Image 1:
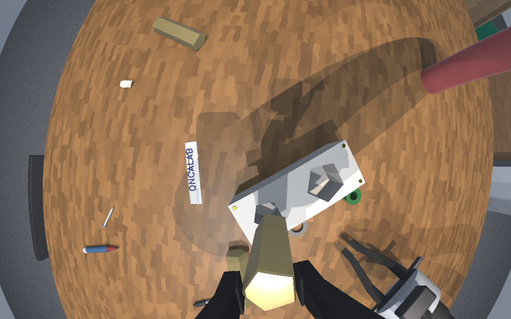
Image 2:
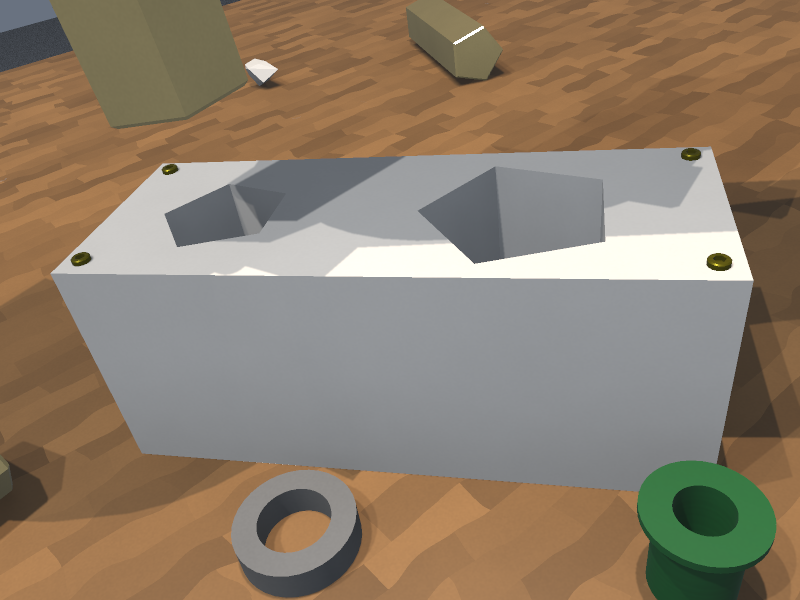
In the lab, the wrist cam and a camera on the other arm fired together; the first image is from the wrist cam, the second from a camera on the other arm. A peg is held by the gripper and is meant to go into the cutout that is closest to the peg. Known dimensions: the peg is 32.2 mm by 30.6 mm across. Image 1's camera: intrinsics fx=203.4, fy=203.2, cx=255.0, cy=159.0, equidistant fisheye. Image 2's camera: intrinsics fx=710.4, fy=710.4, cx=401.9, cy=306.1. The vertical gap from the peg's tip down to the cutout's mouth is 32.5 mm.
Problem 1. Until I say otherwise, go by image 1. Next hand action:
Swing the peg's tail end 6° to the right, pivoting on its leading end. Turn it 21° anticlockwise, as seen from its tail end. Shift the peg 2.3 mm to the left and 4.6 mm toward the viewer. Then guide it straight in.

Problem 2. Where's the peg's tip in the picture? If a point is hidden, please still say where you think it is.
(272, 227)

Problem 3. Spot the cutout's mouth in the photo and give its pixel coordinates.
(267, 215)

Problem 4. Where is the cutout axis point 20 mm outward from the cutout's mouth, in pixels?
(268, 220)

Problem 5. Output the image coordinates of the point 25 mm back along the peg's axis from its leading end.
(272, 237)

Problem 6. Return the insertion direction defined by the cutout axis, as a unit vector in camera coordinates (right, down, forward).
[0.00, 0.01, 1.00]

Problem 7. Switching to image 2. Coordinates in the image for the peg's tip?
(180, 101)

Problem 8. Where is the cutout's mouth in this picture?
(223, 213)

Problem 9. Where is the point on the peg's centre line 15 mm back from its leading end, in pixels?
(153, 36)

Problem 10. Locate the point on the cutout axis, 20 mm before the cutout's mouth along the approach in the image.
(201, 142)

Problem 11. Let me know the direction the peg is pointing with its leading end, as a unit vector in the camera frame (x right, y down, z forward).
[0.22, 0.79, 0.57]

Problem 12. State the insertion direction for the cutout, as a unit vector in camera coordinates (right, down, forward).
[0.13, 0.80, 0.59]

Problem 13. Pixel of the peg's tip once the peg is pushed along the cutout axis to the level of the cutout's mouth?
(219, 222)

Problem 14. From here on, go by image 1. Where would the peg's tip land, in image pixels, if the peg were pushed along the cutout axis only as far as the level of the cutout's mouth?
(270, 218)
